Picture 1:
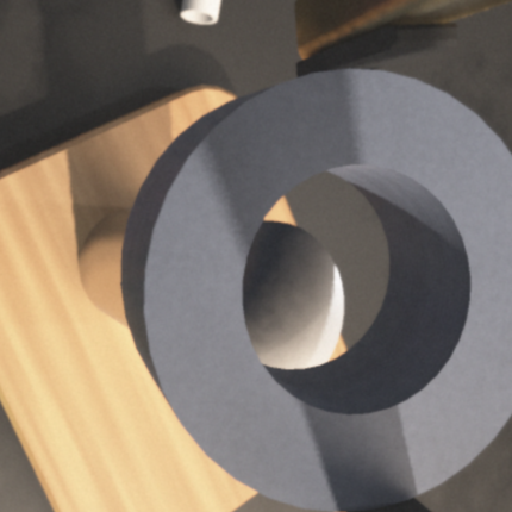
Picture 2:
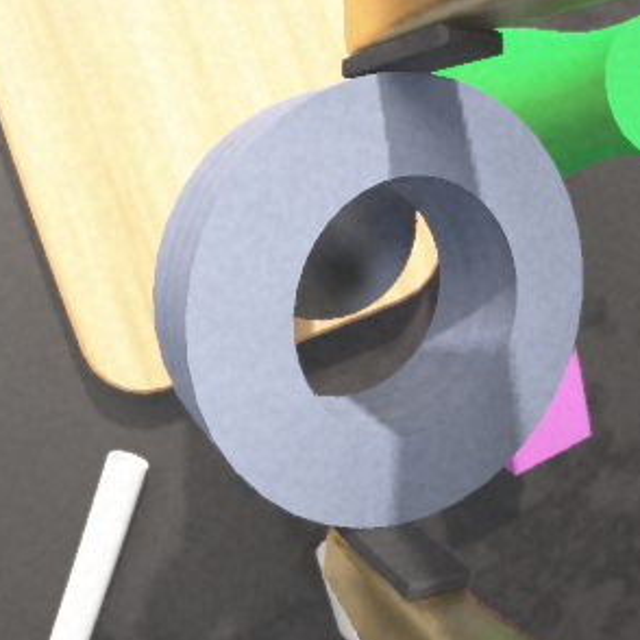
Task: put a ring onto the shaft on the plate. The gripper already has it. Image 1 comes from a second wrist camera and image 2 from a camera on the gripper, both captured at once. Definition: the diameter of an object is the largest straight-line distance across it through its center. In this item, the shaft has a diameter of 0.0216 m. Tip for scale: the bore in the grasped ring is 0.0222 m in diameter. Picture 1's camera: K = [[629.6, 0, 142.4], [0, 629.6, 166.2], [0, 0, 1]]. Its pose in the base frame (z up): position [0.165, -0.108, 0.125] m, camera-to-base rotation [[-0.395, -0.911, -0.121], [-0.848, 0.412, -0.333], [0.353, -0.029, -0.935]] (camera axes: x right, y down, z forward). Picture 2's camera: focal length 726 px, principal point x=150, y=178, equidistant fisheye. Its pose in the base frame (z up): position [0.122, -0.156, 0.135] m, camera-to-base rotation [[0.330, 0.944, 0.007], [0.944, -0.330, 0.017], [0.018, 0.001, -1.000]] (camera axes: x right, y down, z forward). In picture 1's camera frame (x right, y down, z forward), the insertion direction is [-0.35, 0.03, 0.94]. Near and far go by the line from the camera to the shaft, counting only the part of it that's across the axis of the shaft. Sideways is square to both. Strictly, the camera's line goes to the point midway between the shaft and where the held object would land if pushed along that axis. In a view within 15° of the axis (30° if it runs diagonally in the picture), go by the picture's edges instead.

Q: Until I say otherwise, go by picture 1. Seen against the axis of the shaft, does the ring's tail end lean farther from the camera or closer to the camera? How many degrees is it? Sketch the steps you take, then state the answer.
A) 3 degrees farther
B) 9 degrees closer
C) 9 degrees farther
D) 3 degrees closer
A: Leading end at x=297, y=267
10 mm back along its center line: x=343, y=283
If it were straight, that would be at x=359, y=279
The difference has a component of 13.6 px closer to the camera
At about 8.72 px/mm, that's 13.6 / 8.72 = 1.6 mm
Its tail end leans asin(1.6 / 10) = 9° that way, so its leading end points farther from the camera
So: B
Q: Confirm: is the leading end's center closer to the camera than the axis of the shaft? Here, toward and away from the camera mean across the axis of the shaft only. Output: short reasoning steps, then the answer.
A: Picture 1: leading end at x=297, y=267, shaft at x=270, y=310
Picture 2: leading end at x=346, y=288, shaft at x=325, y=222
Let g be the gap along the axis, d the offset away from picture 1's camera, and s the offset downward in picture 1
s ≈ -5.6 mm
In picture 1 it looks 1.5 mm out along the axis: 0.55 g + 0.83 d + 0.05 s = 1.5
In picture 2 it looks 3.7 mm out along the axis: 0.26 g - 0.95 d + 0.14 s = 3.7
Solving: g = 7.3 mm, d = -2.7 mm
So: yes
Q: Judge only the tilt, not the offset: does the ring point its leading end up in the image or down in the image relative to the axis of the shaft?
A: up
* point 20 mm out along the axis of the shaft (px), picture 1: x=389, y=351
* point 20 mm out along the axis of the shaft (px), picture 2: x=387, y=237
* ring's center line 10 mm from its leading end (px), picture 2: x=397, y=304
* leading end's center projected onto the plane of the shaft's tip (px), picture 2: x=328, y=278
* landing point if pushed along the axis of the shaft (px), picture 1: x=262, y=259
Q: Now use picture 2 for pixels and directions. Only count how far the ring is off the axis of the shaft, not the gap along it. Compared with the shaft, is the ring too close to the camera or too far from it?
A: Too far
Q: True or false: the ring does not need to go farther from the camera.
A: True
